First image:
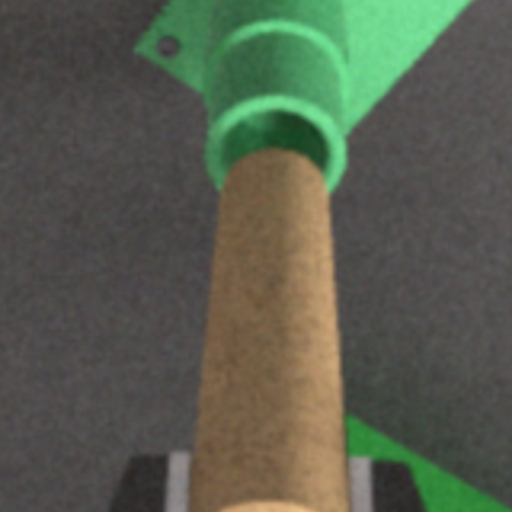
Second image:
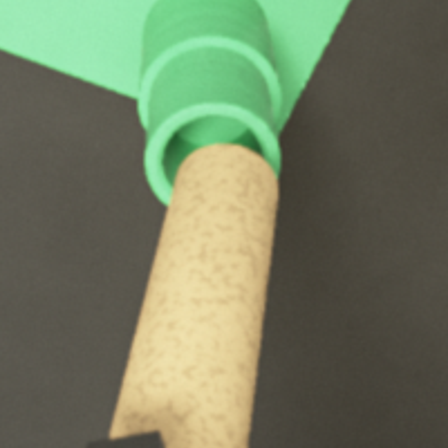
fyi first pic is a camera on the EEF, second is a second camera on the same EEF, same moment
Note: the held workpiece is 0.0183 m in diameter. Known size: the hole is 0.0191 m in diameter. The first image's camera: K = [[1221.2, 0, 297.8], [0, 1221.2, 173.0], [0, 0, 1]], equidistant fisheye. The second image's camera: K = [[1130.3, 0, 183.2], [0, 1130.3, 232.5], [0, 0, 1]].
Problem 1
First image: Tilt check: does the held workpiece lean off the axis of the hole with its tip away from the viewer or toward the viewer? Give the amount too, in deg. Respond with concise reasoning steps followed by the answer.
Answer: If it were straight, the held workpiece would be seen about 35° from end-on
It's seen about 27° from end-on
Its rear end leans 35 - 27 = 8° toward the viewer, so its tip points away from the viewer
=> 8 degrees away
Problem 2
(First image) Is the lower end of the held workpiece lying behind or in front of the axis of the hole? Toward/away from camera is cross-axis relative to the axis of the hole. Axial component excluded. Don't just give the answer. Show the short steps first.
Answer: The first image: tip at (274,195), hole at (275,158)
The second image: tip at (227,185), hole at (213,164)
Let g be the gap along the axis, d the offset away from the first image's camera, and s the offset to the right in the first image
s ≈ -0.1 mm
In the first image it looks 6.4 mm out along the axis: 0.55 g + 0.84 d = 6.4
In the second image it looks 2.3 mm across the axis (right is positive): 0.99 d - 0.17 s = 2.3
Solving: g = 8.1 mm, d = 2.3 mm
=> Behind
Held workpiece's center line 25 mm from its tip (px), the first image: (272,268)
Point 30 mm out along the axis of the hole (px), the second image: (218,258)
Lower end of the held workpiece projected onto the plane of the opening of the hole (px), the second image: (225,162)
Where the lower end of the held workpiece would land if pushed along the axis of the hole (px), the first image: (274,169)
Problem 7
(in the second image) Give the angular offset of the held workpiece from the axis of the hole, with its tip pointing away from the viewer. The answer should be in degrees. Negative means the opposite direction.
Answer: -1
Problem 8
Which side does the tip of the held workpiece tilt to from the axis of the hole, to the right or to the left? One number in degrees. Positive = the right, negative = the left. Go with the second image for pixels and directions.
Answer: 8
